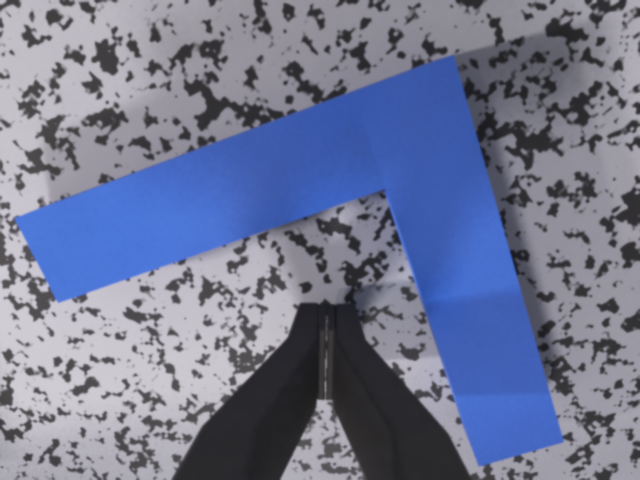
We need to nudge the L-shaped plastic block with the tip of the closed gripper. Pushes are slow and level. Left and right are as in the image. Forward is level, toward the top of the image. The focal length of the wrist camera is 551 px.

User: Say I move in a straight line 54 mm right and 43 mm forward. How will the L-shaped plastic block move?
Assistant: It slides, and turns counterclockwise by about 25° (seen from above).

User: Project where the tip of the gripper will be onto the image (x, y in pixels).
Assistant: (533, 188)

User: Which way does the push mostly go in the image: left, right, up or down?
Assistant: right

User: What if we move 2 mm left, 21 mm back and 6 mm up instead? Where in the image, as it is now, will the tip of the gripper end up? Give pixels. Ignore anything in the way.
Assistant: (318, 413)

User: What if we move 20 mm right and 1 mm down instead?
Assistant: (395, 336)

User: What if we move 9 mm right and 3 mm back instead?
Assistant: (357, 348)

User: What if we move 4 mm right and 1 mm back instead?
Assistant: (339, 341)

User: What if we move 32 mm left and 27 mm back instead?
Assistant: (217, 419)
